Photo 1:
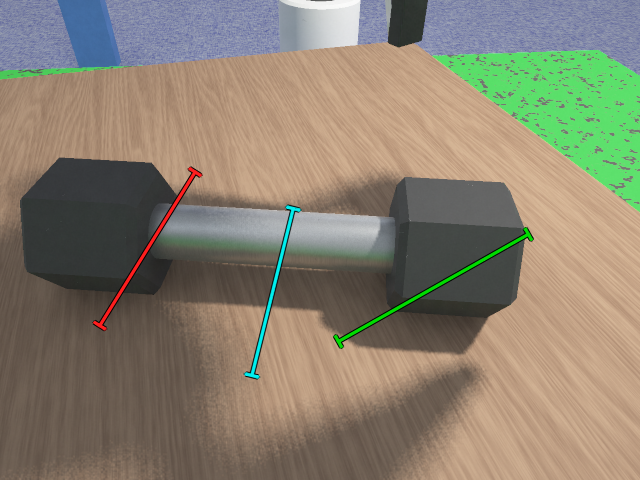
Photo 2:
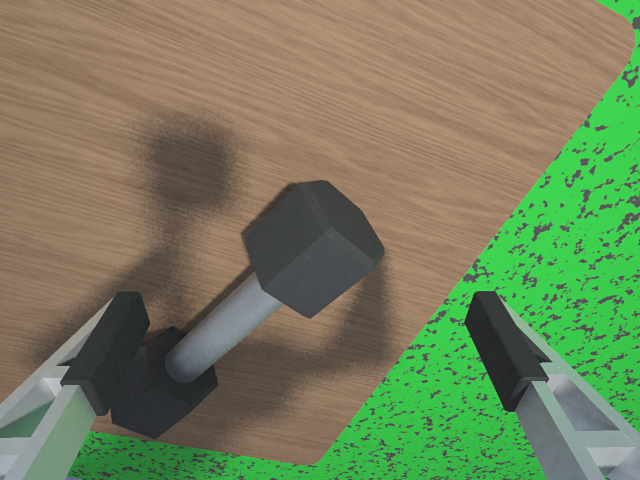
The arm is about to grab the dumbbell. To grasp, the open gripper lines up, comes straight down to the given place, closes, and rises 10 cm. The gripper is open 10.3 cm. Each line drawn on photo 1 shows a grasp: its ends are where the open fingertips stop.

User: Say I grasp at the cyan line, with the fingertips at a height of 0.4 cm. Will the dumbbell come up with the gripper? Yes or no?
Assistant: Yes
